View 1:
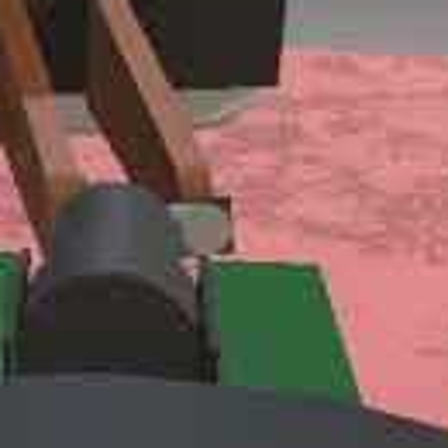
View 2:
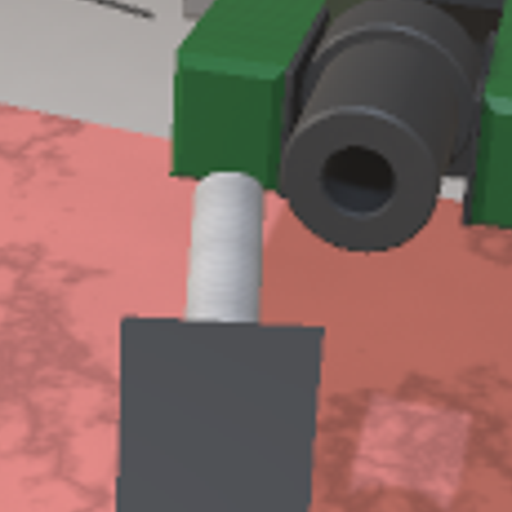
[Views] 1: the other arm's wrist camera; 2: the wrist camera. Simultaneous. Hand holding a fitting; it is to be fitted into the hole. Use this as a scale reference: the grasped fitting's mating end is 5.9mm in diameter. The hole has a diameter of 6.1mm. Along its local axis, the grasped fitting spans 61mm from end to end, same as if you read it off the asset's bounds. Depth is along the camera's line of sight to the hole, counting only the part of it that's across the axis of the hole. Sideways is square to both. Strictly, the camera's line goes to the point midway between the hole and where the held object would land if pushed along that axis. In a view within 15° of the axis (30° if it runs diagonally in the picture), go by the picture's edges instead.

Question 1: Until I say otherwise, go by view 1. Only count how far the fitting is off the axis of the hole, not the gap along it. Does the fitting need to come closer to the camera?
Yes.

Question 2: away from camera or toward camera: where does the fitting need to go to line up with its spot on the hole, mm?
toward camera, 1 mm

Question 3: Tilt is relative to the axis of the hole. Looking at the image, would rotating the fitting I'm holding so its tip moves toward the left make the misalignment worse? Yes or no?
No

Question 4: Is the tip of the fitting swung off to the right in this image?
Yes.

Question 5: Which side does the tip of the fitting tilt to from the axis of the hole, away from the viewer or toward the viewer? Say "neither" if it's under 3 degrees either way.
toward

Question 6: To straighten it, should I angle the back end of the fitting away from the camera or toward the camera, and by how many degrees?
Toward the camera, 24 degrees

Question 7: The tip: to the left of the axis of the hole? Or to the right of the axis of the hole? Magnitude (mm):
right, 10 mm

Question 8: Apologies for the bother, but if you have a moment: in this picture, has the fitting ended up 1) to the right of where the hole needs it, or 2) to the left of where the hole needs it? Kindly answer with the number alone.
1
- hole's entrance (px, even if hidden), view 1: x=115, y=238
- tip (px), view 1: x=206, y=230
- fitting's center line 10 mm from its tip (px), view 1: x=183, y=229
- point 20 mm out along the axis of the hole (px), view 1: x=118, y=167
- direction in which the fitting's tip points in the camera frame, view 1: [0.22, -0.07, -0.97]
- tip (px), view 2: x=229, y=192
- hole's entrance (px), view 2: x=358, y=182
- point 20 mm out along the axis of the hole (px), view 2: x=311, y=306
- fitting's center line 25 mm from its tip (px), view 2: x=214, y=477
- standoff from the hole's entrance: 4 mm
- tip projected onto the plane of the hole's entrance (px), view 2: x=241, y=170
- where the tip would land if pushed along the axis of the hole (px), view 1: x=208, y=246
